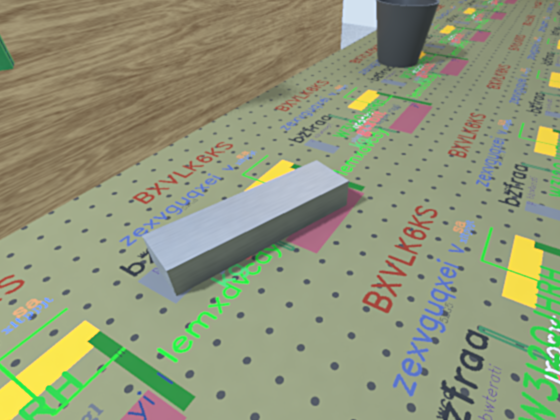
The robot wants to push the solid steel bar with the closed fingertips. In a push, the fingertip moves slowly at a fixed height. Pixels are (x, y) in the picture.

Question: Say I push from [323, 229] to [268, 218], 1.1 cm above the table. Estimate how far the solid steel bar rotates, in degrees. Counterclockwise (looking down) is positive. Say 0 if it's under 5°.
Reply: 11
